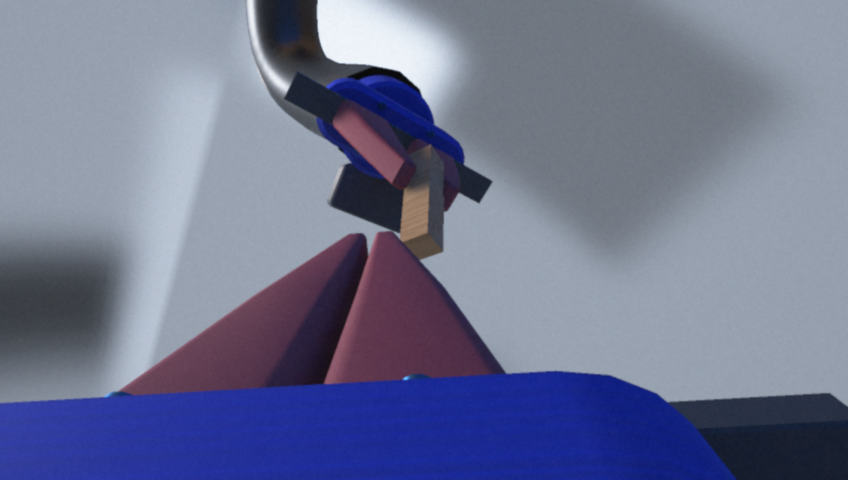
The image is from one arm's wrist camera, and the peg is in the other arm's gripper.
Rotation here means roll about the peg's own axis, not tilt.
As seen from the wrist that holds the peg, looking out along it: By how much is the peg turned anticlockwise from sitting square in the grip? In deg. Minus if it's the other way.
27

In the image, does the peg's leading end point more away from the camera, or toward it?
toward

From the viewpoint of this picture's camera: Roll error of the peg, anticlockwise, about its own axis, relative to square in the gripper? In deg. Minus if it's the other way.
-27

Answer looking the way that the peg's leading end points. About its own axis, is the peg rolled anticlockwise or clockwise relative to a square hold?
anticlockwise

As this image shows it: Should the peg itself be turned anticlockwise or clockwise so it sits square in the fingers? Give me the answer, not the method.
anticlockwise
